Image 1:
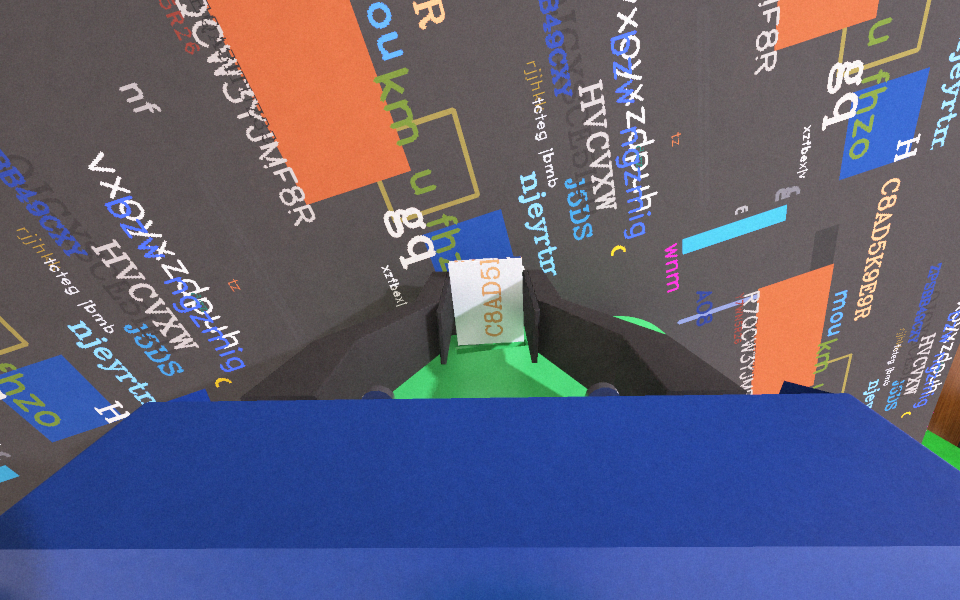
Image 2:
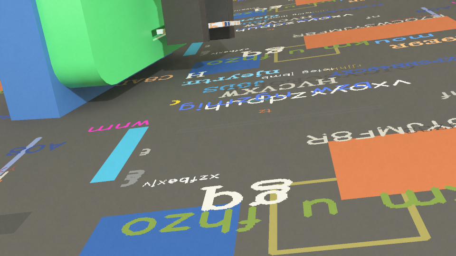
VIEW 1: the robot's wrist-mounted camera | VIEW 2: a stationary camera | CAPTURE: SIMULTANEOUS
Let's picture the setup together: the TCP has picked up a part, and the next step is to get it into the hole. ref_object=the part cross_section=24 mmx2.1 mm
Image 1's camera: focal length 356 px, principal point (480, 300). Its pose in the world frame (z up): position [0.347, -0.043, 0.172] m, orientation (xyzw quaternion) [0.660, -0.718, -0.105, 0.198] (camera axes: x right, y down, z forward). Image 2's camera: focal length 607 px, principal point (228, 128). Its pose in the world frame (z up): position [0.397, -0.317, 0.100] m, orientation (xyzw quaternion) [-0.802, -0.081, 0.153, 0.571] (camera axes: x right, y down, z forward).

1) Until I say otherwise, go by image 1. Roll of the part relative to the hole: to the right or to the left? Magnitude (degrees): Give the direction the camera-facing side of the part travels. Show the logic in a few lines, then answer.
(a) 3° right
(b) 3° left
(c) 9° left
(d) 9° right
Across its leading end, its midline runs from (458, 344) to (523, 340)
Matched to the hole, that would run from (458, 347) to (522, 337)
So it's rolled about 9° to the left
=> c

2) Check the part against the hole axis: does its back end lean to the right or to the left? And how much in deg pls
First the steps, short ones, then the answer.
Leading end at (491, 342)
30 mm back along its center line: (485, 265)
If it were straight, that would be at (487, 264)
The difference has a component of 2.3 px to the left
At about 3.03 px/mm, that's 2.3 / 3.03 = 0.8 mm
Its back end leans asin(0.8 / 30) = 2° that way, so its leading end points to the right
=> 2° left
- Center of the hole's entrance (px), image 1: (491, 346)
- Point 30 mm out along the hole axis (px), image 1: (488, 269)
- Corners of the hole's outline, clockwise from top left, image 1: (456, 348), (524, 339), (526, 344), (457, 353)
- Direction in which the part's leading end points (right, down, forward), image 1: [0.08, 0.90, 0.43]
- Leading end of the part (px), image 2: (167, 31)
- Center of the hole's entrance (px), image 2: (164, 30)
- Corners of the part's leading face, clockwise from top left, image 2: (156, 29), (176, 28), (177, 32), (156, 34)
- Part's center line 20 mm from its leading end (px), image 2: (207, 26)
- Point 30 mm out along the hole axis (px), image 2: (224, 23)
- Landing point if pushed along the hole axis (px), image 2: (164, 31)
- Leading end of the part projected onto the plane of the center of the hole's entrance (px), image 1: (491, 345)
